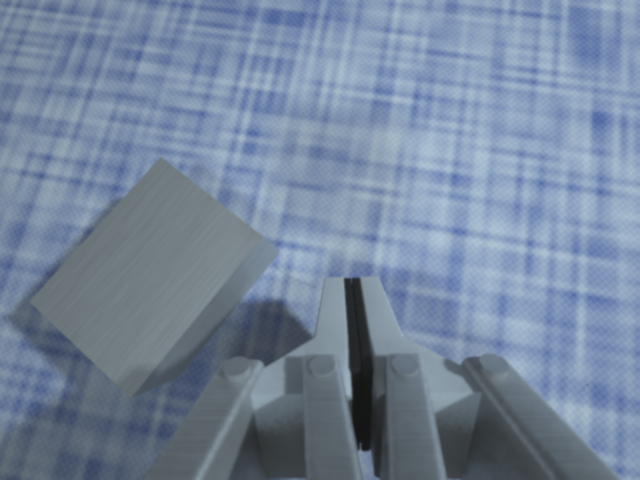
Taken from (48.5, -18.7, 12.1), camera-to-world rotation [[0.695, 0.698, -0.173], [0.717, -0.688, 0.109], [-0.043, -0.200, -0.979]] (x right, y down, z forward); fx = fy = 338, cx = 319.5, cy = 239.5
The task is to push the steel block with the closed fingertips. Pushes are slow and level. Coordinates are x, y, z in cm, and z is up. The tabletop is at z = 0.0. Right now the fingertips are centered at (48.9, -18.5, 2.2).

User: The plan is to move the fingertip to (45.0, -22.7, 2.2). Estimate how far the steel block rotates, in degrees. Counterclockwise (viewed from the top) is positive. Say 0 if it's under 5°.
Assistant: -23

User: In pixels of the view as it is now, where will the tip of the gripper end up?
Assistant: (151, 318)

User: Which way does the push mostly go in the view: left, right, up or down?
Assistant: left

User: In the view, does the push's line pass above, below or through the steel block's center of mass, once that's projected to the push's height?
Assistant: Below it

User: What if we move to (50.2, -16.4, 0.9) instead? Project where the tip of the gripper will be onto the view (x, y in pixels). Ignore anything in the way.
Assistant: (424, 298)
